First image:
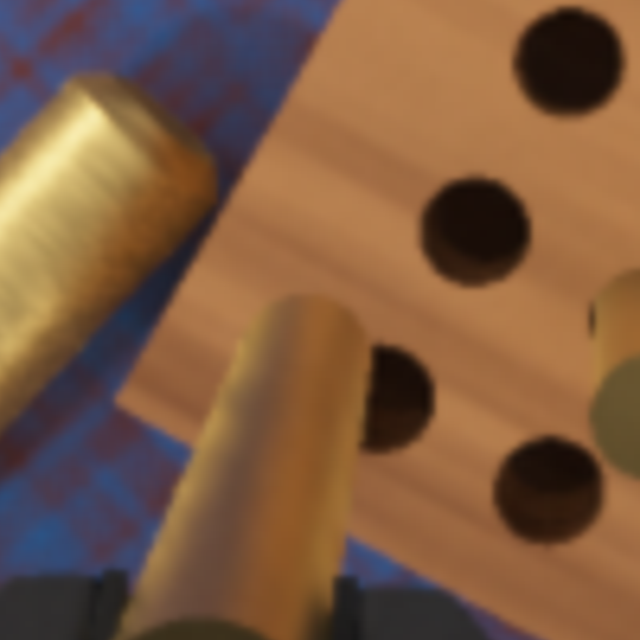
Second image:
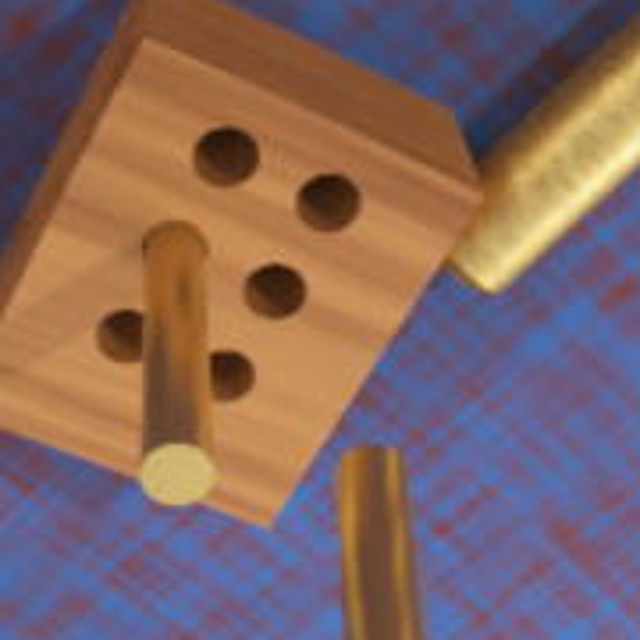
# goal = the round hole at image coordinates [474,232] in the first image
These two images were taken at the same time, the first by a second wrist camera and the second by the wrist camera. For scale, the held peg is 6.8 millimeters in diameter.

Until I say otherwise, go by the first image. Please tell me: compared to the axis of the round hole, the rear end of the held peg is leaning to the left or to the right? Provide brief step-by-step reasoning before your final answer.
Tip at (305, 357)
50 mm back along its center line: (244, 576)
If it were straight, that would be at (166, 508)
The difference has a component of 77.4 px to the right
At about 27.83 px/mm, that's 77.4 / 27.83 = 2.8 mm
Its rear end leans asin(2.8 / 50) = 3° that way, so its tip points to the left
Answer: Right
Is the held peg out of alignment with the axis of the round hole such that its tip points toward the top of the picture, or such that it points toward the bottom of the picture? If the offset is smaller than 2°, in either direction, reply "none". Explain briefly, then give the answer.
Tip at (305, 357)
50 mm back along its center line: (244, 576)
If it were straight, that would be at (166, 508)
The difference has a component of 66.1 px toward the bottom of the picture
At about 26.95 px/mm, that's 66.1 / 26.95 = 2.5 mm
Its rear end leans asin(2.5 / 50) = 3° that way, so its tip points toward the top of the picture
Answer: Up
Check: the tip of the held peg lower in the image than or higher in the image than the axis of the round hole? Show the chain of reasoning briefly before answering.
Tip at (305, 357), round hole at (474, 232)
Gap along the axis ≈ 44.8 mm
Pushed straight in, it lands at (371, 283)
Its miss has a component of 50.7 px toward the bottom of the picture
Scale that way ≈ 14.81 px/mm
Offset = 50.7 / 14.81 = 3.4 mm
Answer: Lower
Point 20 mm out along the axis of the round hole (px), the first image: (460, 255)
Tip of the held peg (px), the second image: (371, 474)
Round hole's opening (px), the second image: (275, 291)
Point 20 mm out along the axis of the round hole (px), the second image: (284, 376)
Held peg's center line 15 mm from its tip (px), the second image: (379, 563)
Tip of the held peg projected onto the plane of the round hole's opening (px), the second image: (333, 263)
